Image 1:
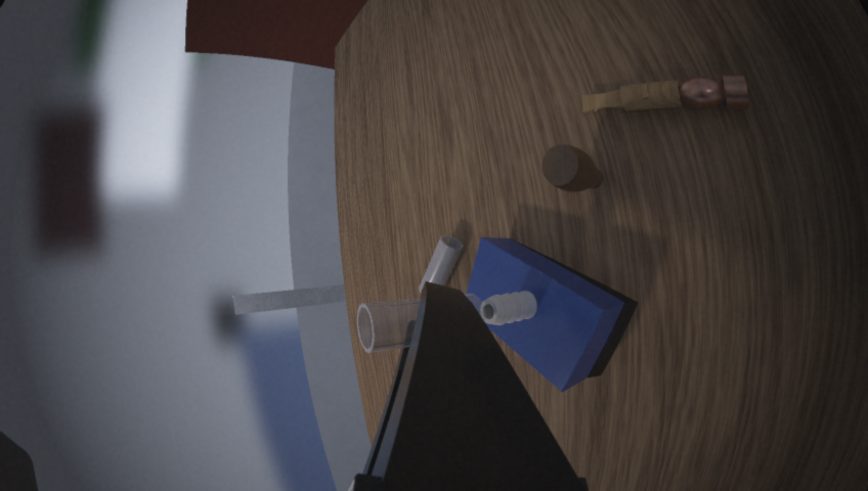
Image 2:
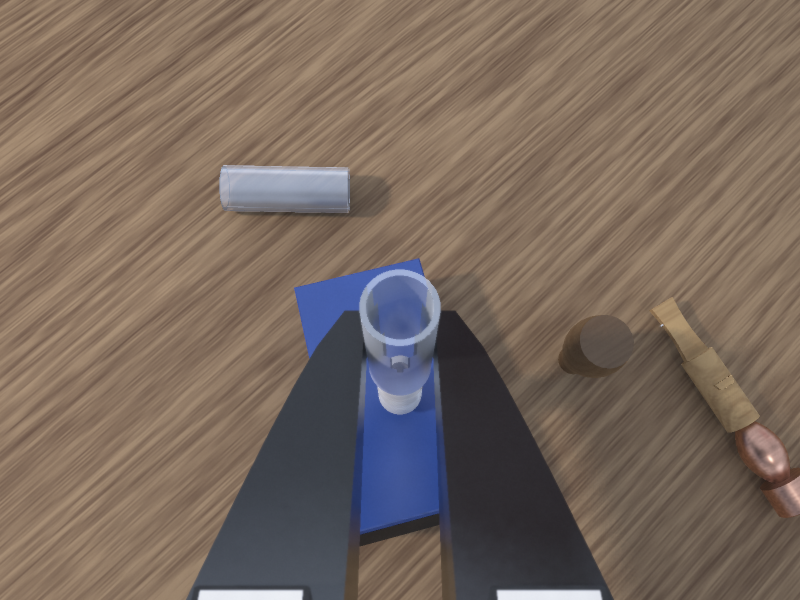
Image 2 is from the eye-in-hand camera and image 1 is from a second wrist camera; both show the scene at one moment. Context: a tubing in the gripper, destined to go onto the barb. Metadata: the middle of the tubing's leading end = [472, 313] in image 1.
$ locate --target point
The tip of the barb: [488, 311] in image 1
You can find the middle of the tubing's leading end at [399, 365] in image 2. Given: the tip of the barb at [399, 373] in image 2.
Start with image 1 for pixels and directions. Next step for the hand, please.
It's lined up and straight, so push it straight on.
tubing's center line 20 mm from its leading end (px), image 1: [431, 319]
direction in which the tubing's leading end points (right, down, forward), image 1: [0.85, -0.01, 0.53]
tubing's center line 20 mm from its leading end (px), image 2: [399, 343]
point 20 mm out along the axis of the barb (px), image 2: [399, 354]
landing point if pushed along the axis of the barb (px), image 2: [399, 373]
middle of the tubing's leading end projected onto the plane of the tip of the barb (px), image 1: [488, 311]

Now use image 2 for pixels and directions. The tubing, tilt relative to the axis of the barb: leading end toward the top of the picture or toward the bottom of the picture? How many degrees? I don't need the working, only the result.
0.0 degrees
